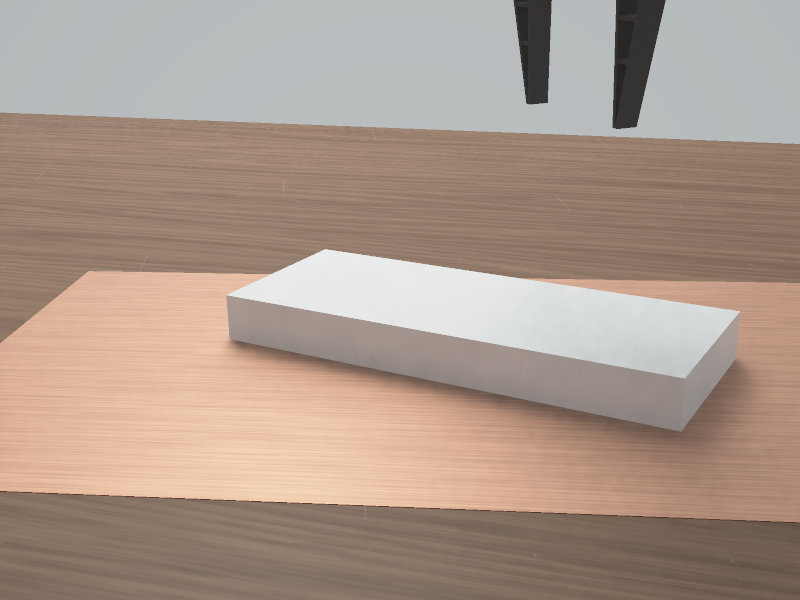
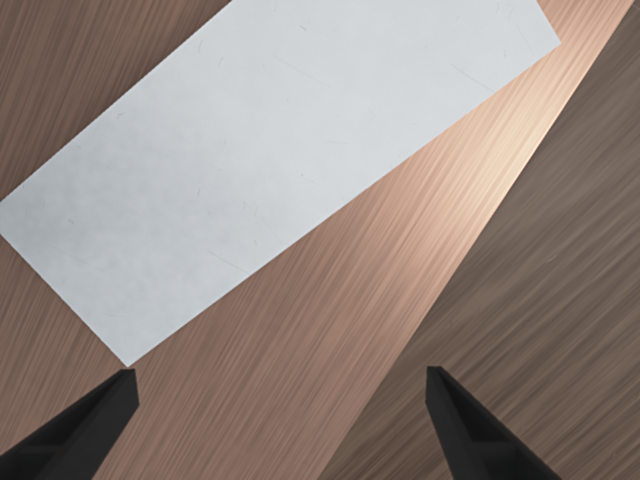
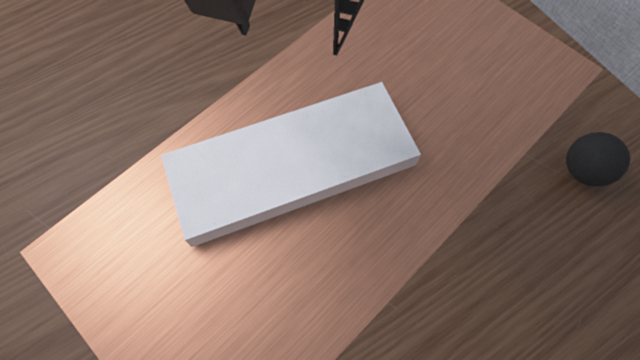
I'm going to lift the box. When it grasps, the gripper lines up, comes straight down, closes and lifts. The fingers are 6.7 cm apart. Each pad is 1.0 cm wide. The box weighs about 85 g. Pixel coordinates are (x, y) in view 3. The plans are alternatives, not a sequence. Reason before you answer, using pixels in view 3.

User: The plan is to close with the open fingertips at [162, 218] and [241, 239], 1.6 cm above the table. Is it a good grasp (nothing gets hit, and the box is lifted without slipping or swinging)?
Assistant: Way in: clear.
The fingers overlap it by 0.5 cm from their tips.
They meet a corner or a slope.
That's too steep for friction to hold.
Answer: No

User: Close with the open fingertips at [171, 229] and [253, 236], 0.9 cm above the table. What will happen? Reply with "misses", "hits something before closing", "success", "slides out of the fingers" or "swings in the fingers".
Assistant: Way in: clear.
The fingers overlap it by 1.2 cm from their tips.
They meet a corner or a slope.
That's too steep for friction to hold.
Answer: slides out of the fingers
